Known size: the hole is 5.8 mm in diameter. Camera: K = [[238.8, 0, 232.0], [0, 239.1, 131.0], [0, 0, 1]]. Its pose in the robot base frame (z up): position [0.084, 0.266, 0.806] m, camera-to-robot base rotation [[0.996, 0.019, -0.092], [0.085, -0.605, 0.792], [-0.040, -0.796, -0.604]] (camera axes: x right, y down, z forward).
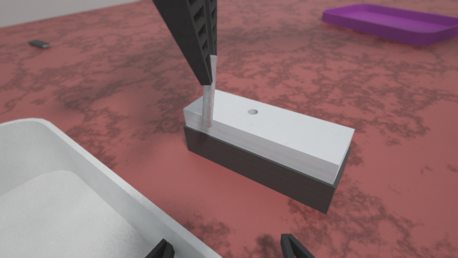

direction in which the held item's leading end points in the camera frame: [-0.10, 0.86, 0.49]

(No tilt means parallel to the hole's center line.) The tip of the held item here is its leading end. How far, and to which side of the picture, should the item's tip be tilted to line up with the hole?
9° to the right
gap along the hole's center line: 0.7 mm
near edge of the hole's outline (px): (253, 114)

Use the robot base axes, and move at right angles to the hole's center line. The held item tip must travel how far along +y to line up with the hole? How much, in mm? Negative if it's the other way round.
14.3

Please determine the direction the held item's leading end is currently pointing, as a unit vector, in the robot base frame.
[-0.13, -0.14, -0.98]
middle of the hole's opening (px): (252, 111)

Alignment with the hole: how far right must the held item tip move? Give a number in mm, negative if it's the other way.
24.8

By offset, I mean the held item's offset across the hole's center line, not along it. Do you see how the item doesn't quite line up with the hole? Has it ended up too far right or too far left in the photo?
It's ended up too far left.
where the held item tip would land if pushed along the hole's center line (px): (207, 126)

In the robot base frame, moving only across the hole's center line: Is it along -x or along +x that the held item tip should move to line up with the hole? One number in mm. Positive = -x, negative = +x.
-23.2
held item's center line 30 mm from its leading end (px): (210, 67)
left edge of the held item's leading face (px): (201, 124)

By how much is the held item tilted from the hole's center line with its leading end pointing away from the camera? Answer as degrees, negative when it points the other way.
-7

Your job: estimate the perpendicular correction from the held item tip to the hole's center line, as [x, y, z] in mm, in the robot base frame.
[23.2, 14.3, 0.0]
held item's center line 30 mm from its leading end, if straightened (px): (199, 69)

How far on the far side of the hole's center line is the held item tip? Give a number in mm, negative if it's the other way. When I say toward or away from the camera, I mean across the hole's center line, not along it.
-11.3

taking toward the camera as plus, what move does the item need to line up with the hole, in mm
-11.3 mm
